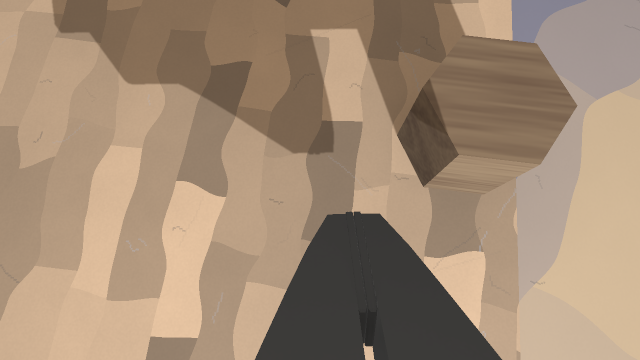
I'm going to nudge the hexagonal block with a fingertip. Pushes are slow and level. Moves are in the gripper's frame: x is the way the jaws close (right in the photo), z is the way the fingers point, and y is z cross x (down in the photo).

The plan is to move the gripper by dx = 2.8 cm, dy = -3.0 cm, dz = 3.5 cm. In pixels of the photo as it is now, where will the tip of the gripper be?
[437, 78]

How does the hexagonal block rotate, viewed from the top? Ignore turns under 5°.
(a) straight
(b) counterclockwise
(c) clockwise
c
